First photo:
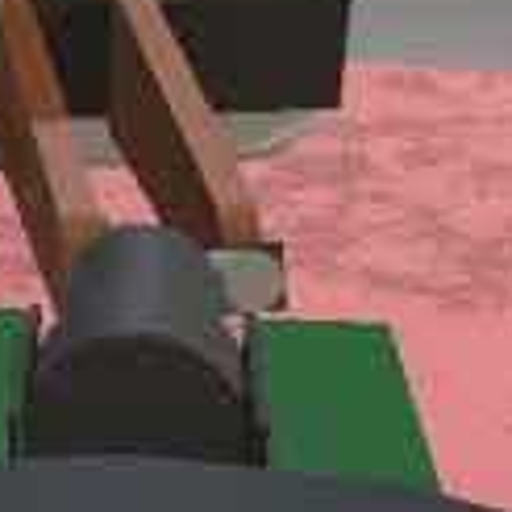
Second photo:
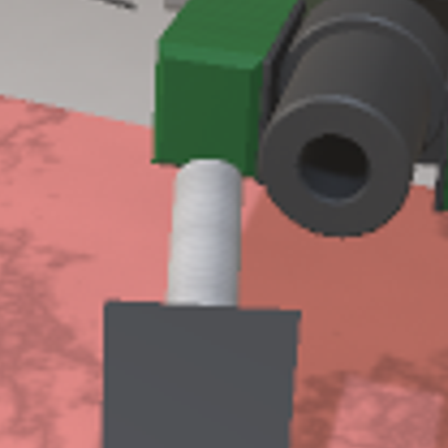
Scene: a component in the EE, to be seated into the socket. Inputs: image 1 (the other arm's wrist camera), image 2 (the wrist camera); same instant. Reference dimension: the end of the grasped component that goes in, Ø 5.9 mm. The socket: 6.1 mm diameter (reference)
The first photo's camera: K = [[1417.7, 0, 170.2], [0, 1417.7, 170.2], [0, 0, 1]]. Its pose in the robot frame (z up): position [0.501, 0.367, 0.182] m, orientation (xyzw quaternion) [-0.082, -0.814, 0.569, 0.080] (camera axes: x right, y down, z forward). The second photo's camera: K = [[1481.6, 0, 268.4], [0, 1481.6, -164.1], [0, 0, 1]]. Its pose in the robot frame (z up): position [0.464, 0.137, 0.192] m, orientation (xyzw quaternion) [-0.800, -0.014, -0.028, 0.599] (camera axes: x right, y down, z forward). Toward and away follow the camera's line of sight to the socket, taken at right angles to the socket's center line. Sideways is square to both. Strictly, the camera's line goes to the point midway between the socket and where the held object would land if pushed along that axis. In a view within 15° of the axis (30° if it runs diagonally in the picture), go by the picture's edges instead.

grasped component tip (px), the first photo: [253, 282]
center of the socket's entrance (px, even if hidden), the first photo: [143, 292]
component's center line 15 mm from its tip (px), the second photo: [200, 334]
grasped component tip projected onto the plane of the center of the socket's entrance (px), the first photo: [256, 302]
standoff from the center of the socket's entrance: 4 mm
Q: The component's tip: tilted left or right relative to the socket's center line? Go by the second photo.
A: left
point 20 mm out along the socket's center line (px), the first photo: [146, 206]
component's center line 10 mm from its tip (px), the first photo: [225, 281]
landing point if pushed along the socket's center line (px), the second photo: [220, 157]
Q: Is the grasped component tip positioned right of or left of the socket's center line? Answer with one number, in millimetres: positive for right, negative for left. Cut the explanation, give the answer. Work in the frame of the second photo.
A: -9
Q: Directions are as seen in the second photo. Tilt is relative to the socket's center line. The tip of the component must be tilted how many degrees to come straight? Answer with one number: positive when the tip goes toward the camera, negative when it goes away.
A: -21°
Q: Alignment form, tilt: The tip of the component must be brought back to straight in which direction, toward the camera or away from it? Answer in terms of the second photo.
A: The tip must be brought back 21° away from the camera.
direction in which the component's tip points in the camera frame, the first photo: [0.22, -0.07, -0.97]
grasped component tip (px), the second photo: [209, 178]
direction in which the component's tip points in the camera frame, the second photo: [0.01, -0.64, 0.77]
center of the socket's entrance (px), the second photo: [333, 169]
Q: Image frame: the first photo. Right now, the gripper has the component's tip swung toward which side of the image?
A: Right
